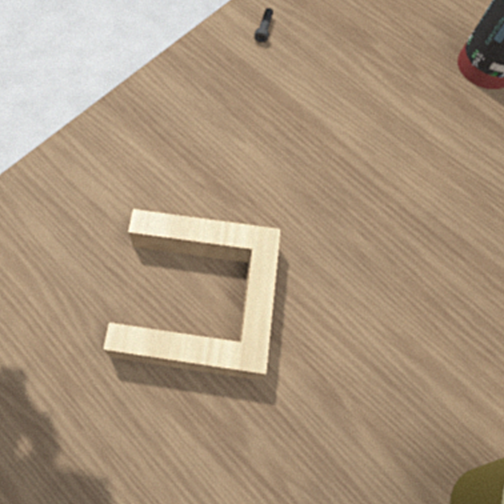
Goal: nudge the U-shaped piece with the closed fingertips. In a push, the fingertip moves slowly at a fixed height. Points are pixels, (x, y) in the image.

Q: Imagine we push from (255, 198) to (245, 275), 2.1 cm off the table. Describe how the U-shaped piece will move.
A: It slides, and turns clockwise by about 10° (seen from above).
